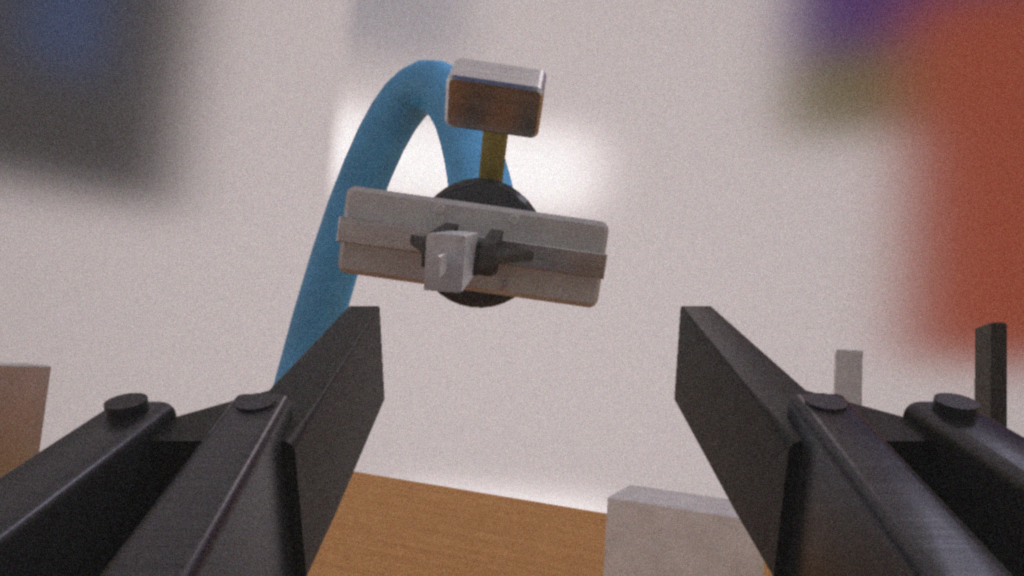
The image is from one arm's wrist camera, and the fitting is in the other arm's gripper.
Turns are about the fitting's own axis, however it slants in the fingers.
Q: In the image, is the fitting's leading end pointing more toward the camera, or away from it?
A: Toward
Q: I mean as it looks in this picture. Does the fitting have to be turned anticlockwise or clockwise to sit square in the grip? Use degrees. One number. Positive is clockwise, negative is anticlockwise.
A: 4
